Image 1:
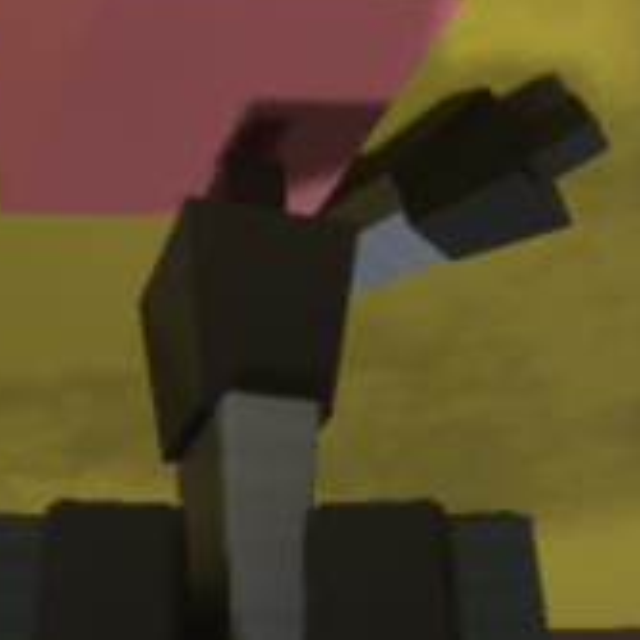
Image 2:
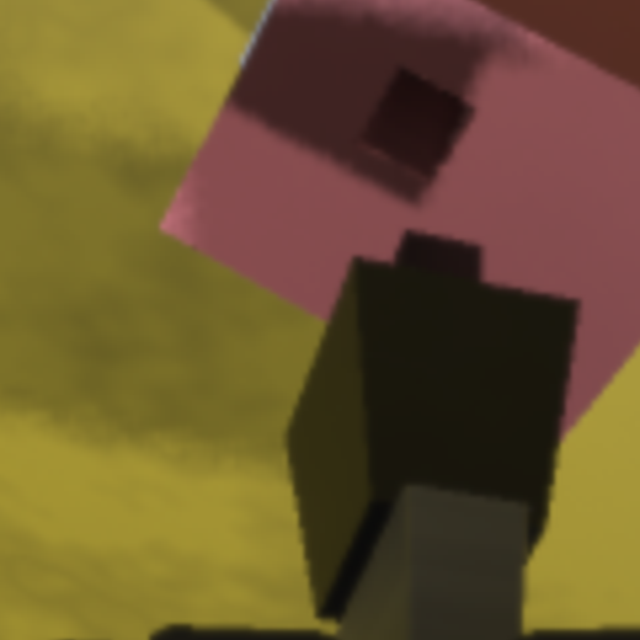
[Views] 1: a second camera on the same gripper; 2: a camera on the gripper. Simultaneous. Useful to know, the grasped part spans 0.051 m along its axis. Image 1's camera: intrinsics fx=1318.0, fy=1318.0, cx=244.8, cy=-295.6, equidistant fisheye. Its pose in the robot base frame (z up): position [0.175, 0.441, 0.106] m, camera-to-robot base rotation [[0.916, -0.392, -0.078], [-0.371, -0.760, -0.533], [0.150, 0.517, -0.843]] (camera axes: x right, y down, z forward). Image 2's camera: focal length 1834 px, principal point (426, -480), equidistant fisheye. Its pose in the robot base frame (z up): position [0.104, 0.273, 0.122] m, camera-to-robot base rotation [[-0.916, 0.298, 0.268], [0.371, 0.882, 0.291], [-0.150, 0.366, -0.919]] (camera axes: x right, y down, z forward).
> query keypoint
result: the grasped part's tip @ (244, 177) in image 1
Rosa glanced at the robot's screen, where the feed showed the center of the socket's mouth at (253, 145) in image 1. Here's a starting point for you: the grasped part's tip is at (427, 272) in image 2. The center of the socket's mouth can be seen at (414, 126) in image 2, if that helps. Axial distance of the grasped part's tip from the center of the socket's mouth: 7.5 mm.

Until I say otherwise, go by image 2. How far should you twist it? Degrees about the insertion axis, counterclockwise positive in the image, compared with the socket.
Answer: -8
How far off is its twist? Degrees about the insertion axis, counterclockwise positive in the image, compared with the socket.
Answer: +8
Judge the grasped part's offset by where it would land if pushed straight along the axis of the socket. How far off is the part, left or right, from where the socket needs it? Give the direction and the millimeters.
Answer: 5.1 mm right
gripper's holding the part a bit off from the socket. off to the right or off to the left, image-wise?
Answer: to the right
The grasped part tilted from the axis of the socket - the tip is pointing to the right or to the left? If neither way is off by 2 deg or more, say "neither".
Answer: Left
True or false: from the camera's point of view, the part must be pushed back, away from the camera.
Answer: False
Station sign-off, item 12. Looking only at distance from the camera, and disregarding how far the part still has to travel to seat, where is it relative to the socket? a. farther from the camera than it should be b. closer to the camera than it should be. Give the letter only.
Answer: a
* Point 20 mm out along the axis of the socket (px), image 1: (321, 319)
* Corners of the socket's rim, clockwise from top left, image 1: (243, 118), (295, 120), (263, 169), (212, 168)
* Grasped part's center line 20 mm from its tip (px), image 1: (244, 375)
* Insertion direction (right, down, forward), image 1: [-0.29, -0.55, 0.78]
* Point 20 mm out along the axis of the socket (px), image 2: (316, 313)
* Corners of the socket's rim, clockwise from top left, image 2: (400, 69), (473, 109), (429, 181), (358, 142)
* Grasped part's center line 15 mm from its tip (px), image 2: (427, 438)
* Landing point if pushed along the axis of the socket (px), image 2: (459, 205)
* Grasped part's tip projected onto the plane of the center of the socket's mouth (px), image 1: (220, 113)
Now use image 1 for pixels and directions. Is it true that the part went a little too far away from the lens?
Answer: No
